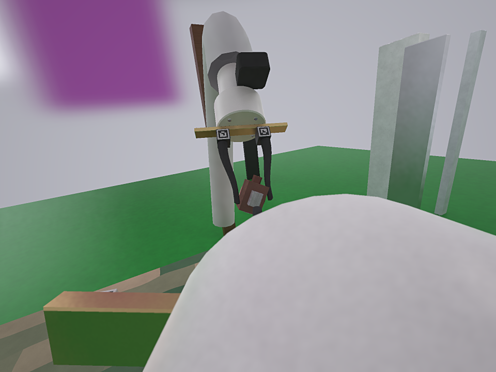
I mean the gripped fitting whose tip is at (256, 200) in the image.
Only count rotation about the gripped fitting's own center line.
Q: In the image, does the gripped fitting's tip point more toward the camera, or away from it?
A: Toward

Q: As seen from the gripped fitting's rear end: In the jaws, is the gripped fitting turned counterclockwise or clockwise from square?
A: Counterclockwise

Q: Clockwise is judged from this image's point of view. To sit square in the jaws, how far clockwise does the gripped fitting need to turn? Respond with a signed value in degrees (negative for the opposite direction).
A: -25

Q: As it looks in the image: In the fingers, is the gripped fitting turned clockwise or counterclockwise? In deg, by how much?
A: Clockwise, 25°
